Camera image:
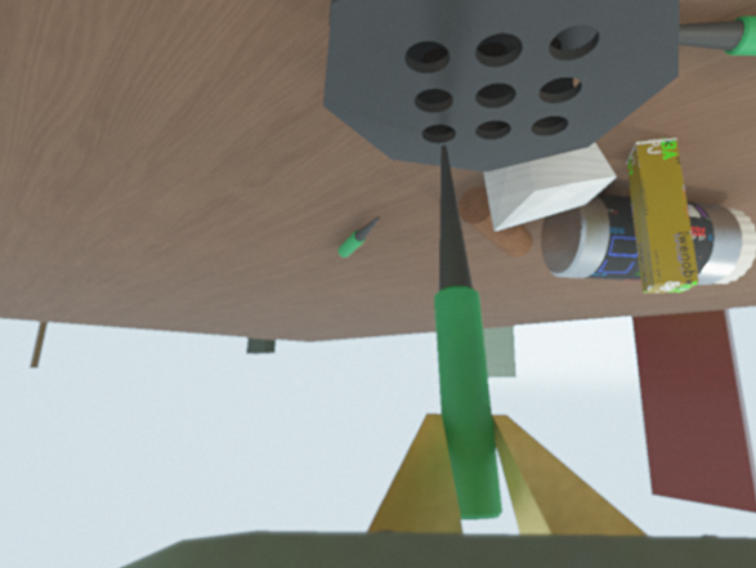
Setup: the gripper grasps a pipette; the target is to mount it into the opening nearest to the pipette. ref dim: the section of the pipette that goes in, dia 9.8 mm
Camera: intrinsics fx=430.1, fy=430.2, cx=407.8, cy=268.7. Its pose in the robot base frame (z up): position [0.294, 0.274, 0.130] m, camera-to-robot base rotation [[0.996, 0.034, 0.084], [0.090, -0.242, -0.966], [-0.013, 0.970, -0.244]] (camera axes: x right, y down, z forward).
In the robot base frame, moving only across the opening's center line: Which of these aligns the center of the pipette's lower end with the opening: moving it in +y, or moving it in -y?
+y
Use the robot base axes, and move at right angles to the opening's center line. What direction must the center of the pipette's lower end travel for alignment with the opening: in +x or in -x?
-x
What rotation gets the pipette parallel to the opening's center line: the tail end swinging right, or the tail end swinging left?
left
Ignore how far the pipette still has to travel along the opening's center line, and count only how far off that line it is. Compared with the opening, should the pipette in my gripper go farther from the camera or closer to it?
It should go closer to the camera.
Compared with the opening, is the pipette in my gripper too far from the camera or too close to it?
It's too far from the camera.
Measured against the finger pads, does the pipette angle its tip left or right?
left
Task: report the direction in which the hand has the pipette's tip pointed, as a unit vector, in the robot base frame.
[-0.03, -0.20, -0.98]
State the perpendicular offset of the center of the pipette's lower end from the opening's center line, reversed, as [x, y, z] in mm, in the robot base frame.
[-2.0, 1.9, 0.0]
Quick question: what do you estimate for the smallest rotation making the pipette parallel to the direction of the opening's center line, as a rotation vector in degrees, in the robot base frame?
[11, -1, 0]
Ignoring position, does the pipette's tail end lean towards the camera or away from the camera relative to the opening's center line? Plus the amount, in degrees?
10.9° towards
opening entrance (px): (438, 134)
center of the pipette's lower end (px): (443, 146)
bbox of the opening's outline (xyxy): [421, 124, 456, 143]
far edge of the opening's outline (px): (439, 143)
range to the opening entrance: 14.8 cm
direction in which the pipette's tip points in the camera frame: [-0.03, -0.90, 0.43]
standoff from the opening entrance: 3 mm
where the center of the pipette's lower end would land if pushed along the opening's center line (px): (443, 137)
